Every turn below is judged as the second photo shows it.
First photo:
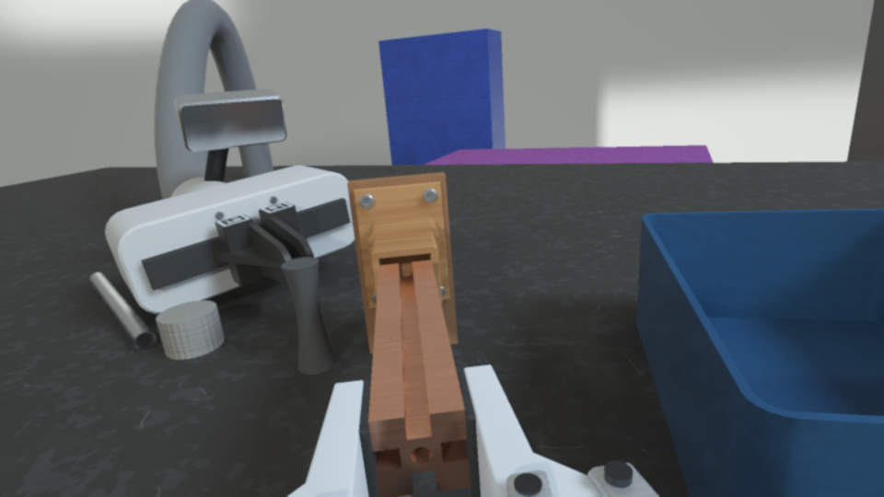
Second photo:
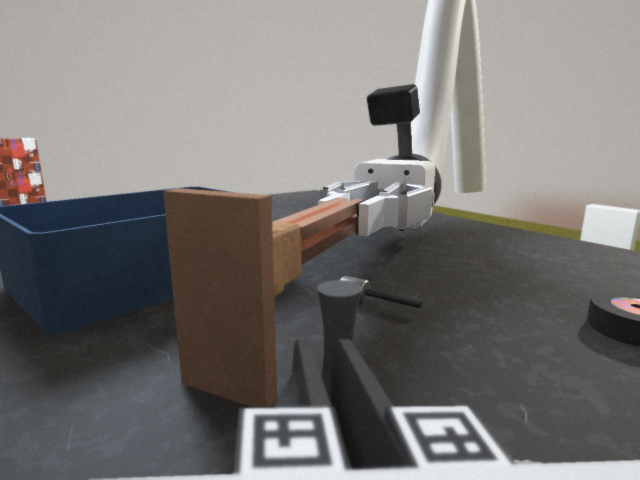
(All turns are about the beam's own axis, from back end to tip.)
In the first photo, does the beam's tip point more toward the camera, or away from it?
away
